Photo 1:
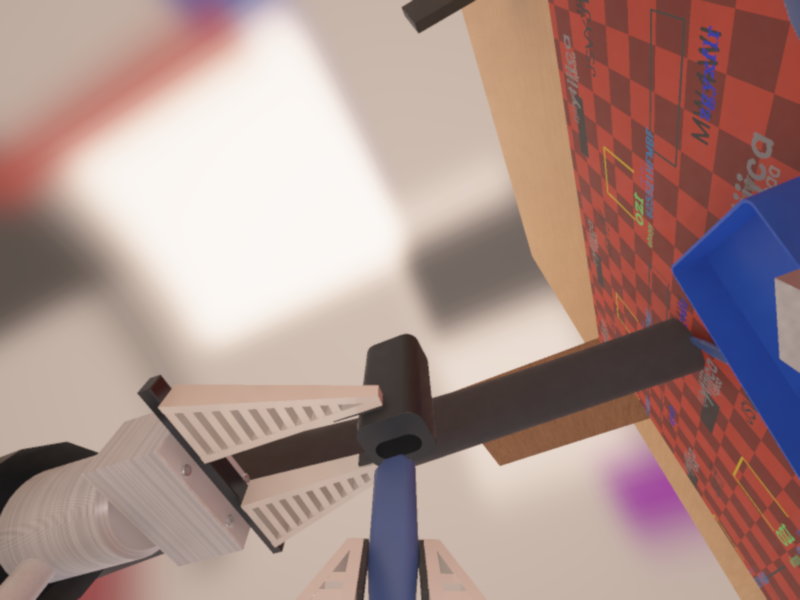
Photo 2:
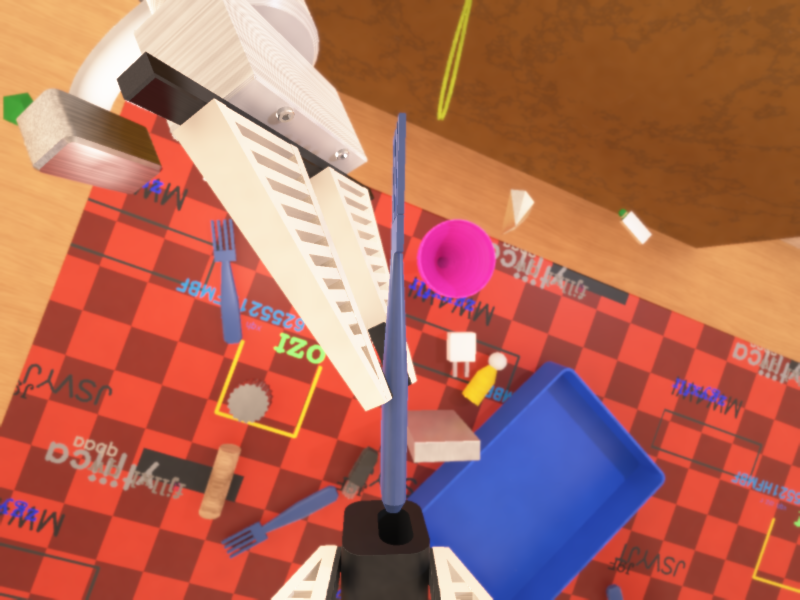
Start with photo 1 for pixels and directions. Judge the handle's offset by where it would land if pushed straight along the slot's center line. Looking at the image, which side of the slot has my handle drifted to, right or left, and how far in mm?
Left, 1 mm

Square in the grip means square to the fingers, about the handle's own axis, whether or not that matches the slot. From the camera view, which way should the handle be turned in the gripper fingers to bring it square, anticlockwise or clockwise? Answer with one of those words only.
clockwise

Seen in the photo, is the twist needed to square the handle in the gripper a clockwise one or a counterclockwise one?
It's a clockwise twist.
